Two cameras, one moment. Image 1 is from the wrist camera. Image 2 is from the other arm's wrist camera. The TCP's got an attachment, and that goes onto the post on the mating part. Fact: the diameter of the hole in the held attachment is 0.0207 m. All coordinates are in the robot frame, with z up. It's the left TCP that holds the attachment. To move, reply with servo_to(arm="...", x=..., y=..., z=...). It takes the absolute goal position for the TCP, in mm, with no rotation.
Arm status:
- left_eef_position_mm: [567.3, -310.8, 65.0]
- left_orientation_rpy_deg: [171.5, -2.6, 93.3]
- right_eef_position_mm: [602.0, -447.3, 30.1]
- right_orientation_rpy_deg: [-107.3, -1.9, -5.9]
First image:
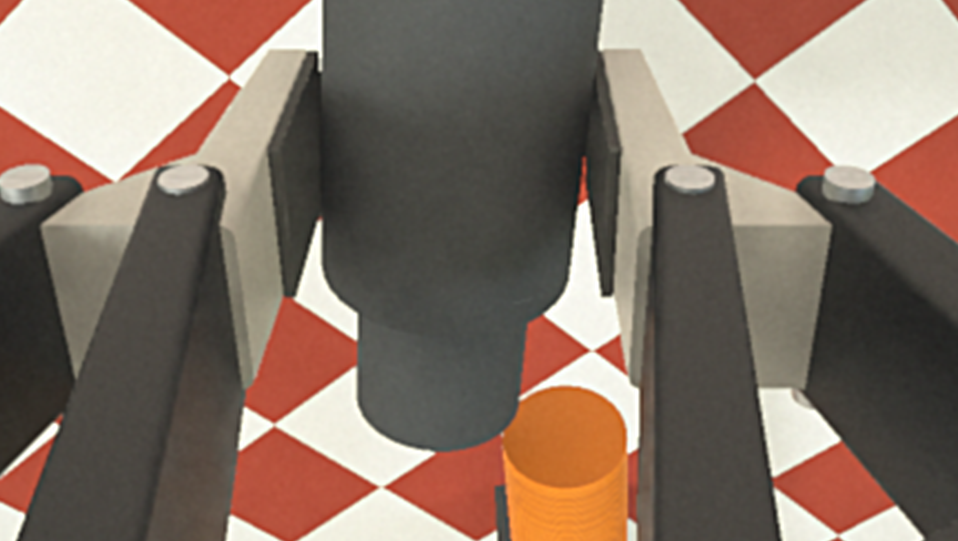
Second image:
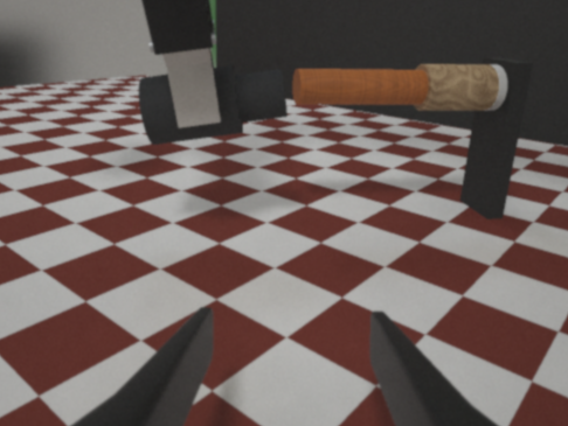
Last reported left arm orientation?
[171.5, -2.6, 93.3]
